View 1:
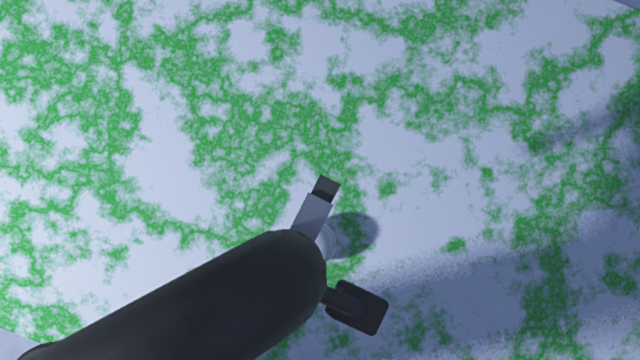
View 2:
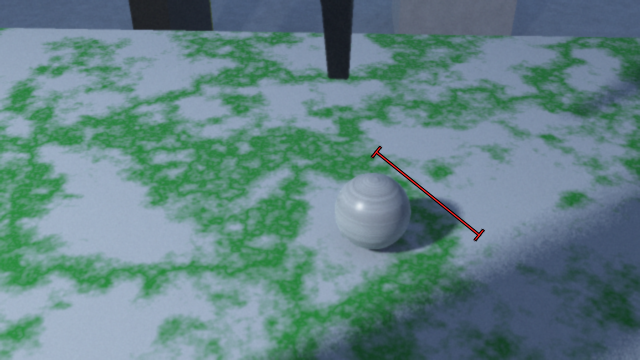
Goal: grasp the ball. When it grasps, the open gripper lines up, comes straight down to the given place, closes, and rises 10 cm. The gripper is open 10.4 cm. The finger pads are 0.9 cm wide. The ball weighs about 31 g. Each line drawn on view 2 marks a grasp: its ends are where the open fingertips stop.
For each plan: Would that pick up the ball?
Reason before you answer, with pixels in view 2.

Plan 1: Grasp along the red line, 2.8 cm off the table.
Open fingertips: [376, 152] and [479, 235]
Way in: clear.
Between the pads: nothing. They close 0.9 cm to the side of it.
Answer: No.
